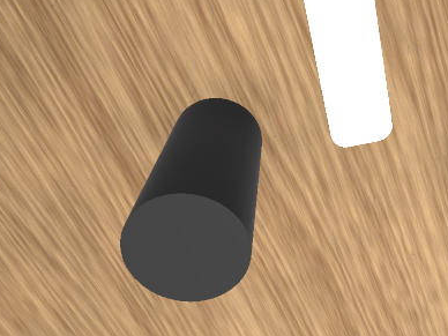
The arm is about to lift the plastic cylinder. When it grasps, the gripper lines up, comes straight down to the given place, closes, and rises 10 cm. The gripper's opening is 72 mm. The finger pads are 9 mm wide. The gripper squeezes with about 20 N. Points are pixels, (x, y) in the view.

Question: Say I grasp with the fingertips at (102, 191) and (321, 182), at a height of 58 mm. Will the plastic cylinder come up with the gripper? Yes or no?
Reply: Yes
